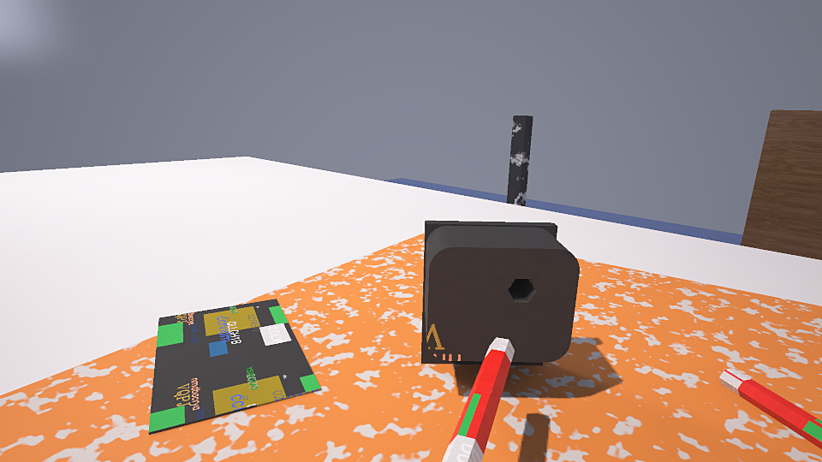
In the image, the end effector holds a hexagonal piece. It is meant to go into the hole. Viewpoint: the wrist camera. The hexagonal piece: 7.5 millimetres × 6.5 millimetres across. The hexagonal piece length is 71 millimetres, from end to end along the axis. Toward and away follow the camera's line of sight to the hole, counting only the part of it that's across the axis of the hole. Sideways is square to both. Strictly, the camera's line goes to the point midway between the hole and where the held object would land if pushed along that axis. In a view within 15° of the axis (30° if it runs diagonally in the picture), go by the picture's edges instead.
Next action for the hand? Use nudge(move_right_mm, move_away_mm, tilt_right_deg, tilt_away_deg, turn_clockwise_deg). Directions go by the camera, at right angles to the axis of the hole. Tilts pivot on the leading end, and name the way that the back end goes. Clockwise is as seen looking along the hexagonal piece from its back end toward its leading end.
nudge(13.1, -7.7, 18, 10, 1)
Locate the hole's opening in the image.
(522, 290)
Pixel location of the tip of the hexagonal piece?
(502, 347)
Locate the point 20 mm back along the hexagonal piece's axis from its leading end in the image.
(489, 384)
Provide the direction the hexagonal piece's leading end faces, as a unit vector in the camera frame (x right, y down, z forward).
[0.35, -0.24, 0.91]
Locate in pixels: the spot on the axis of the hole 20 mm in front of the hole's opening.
(539, 318)
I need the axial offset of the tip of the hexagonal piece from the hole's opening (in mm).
13.4
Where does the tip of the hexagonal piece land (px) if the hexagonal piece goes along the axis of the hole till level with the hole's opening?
(494, 326)
